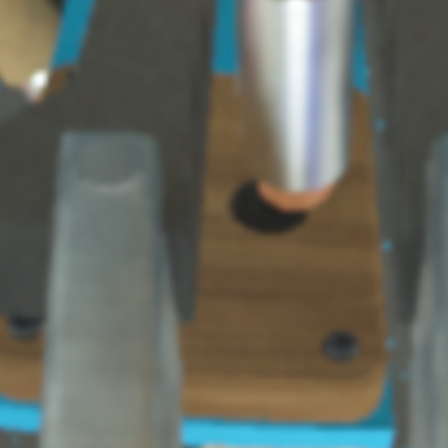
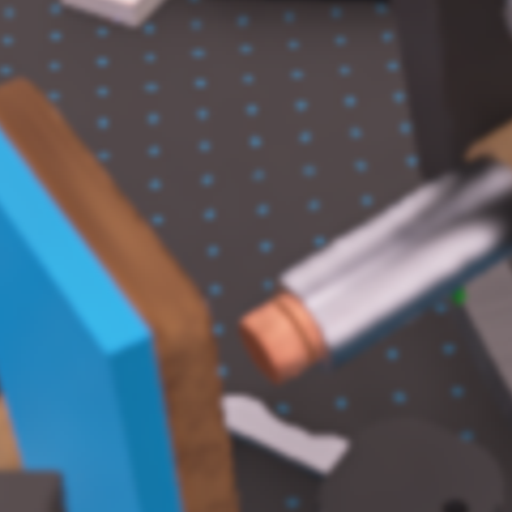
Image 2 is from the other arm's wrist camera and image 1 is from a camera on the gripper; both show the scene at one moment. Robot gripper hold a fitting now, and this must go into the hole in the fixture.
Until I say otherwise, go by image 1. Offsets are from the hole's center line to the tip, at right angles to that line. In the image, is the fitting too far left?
No

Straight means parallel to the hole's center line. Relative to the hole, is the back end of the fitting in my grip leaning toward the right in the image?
No

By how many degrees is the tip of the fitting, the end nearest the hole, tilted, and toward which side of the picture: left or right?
4° to the right

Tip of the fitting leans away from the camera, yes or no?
Yes

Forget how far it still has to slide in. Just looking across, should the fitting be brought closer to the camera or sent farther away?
farther away
